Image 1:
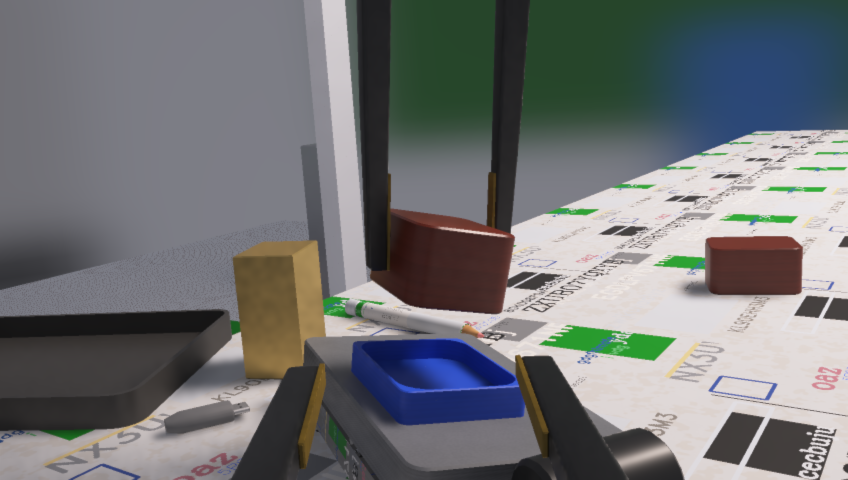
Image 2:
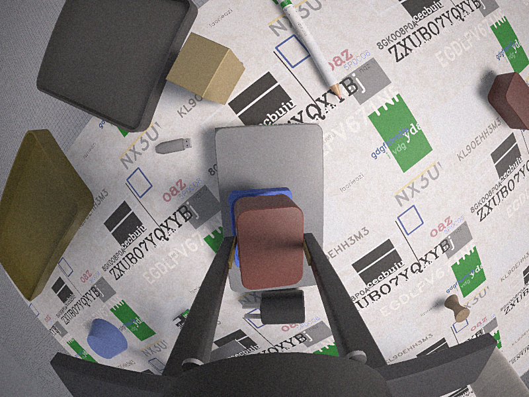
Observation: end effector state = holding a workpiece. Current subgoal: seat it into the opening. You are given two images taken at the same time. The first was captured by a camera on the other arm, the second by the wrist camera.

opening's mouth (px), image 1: (434, 361)
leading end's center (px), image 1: (432, 295)
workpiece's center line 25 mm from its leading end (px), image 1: (443, 229)
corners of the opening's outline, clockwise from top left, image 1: (354, 341), (458, 338), (525, 384), (405, 390)
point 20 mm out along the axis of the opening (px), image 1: (439, 308)
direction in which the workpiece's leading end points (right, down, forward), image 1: [-0.16, 0.98, 0.11]
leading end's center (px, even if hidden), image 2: (264, 232)
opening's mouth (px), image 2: (262, 231)
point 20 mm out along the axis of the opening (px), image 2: (264, 241)
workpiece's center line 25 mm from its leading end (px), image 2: (270, 248)
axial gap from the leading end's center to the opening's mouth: 0.0231 m
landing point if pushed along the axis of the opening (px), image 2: (262, 221)
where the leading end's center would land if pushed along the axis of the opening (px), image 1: (428, 355)

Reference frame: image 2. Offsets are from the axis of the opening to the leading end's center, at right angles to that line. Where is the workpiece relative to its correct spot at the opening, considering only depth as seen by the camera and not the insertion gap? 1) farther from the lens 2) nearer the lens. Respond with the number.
2

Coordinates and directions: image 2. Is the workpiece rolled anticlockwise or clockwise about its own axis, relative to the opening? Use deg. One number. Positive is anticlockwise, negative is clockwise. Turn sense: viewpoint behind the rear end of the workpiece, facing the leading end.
-1
